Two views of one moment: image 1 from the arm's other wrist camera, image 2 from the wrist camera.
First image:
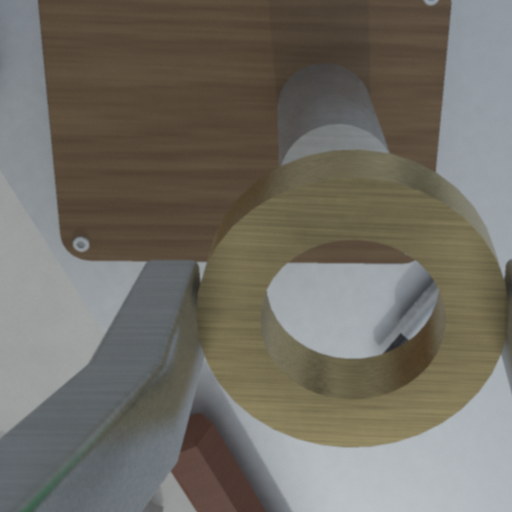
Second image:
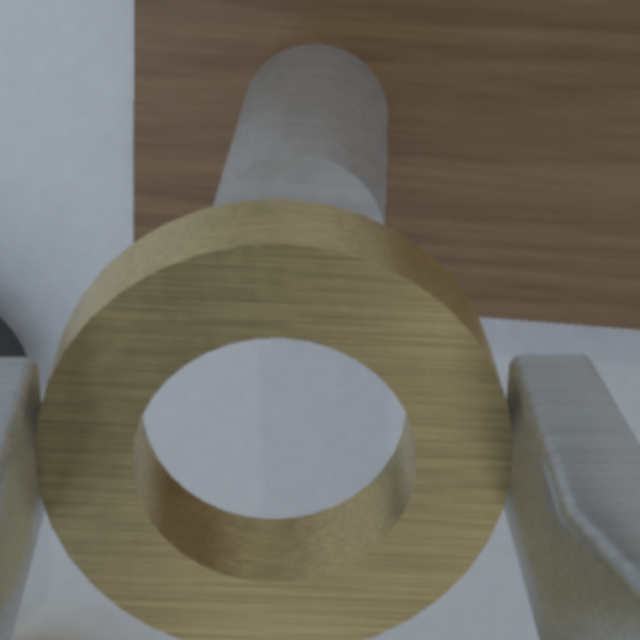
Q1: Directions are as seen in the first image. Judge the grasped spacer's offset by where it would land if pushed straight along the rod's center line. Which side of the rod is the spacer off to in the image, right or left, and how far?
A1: Left, 0.7 mm

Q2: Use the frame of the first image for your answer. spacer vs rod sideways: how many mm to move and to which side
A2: 0.7 mm, right

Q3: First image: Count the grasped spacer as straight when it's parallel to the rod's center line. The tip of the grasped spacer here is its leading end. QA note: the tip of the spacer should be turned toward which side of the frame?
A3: Left

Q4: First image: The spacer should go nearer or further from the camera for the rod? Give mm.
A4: Nearer, 0.7 mm.

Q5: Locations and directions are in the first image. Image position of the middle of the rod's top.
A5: [337, 180]

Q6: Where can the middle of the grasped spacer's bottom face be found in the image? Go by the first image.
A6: [352, 285]

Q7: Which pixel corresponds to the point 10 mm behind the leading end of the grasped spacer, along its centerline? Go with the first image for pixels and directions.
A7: [353, 317]

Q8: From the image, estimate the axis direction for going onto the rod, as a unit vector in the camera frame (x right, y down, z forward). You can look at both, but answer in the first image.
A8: [-0.10, -0.44, 0.89]

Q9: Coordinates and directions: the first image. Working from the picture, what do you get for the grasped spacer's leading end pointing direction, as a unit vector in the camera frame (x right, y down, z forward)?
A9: [-0.02, -0.46, 0.89]

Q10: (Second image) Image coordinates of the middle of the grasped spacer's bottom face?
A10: [274, 407]

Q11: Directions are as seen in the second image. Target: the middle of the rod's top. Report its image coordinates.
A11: [296, 239]

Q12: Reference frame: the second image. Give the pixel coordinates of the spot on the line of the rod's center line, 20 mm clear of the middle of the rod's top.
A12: [286, 304]

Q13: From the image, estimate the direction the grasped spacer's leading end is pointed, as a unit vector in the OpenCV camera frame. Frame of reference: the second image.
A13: [-0.02, -0.46, 0.89]

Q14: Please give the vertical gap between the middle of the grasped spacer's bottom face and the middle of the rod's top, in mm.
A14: 46.2

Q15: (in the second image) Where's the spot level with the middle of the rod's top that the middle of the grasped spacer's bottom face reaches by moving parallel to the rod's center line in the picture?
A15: [300, 233]

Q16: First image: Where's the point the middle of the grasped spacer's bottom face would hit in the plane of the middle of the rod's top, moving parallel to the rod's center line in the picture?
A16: [335, 184]
